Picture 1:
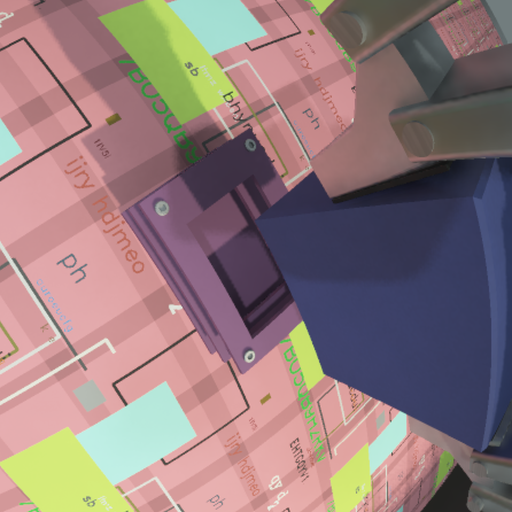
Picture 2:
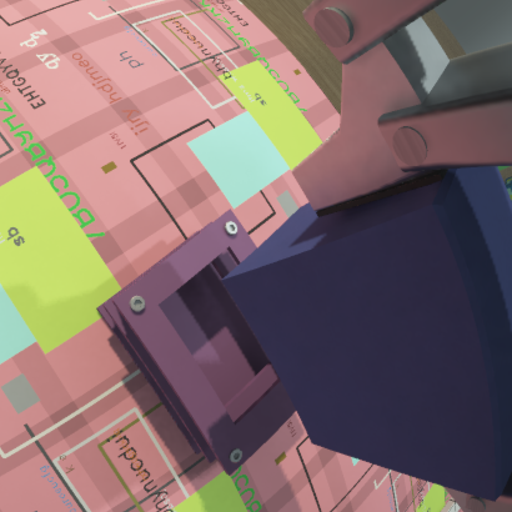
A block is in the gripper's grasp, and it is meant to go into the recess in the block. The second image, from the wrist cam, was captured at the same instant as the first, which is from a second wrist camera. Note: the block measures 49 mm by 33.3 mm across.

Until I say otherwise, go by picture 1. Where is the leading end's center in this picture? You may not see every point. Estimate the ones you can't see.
[331, 267]
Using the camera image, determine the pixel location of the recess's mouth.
[256, 257]
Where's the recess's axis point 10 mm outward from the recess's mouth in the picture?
[271, 257]
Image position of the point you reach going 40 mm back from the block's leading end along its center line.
[457, 279]
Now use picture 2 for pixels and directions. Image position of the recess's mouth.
[236, 335]
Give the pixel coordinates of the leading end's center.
[312, 324]
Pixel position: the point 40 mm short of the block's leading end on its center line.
[446, 311]
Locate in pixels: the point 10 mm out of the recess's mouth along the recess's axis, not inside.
[251, 334]
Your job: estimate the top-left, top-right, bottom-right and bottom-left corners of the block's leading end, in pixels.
[223, 281], [298, 212], [373, 358], [310, 438]
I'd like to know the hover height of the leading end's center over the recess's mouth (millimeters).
39.7 mm
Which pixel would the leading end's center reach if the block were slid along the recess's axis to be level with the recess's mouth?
[235, 330]
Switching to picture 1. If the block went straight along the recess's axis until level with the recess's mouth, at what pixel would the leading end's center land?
[256, 261]
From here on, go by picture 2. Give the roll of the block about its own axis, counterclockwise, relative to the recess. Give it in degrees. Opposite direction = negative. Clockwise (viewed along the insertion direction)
0.0
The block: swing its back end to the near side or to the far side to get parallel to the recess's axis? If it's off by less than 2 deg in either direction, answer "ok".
ok
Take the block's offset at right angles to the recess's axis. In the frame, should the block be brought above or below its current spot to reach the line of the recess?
Below
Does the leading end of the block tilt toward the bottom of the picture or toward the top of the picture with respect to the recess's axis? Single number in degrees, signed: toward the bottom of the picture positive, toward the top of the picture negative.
0.0
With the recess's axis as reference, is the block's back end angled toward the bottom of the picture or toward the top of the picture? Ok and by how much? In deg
0.0 deg
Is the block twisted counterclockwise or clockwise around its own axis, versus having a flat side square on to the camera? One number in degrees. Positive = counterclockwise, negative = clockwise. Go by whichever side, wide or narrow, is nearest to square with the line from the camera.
33.9
